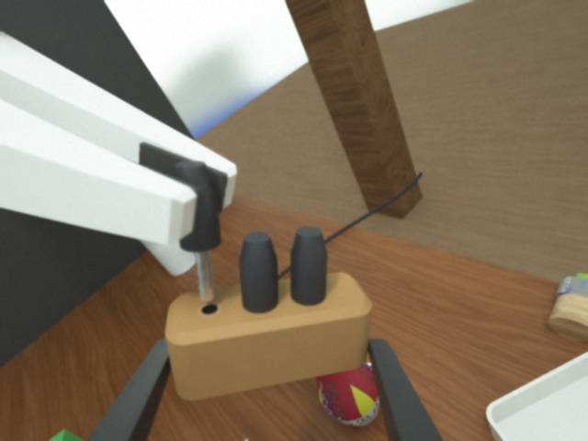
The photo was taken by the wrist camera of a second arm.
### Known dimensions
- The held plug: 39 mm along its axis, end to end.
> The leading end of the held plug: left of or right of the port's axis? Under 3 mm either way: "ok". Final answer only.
ok
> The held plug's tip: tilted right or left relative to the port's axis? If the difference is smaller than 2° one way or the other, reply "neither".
neither
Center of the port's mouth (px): (209, 309)
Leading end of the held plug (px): (207, 298)
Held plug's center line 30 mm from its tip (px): (195, 200)
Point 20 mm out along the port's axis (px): (202, 247)
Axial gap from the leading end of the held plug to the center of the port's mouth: 2.7 mm
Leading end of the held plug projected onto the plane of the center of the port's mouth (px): (208, 306)
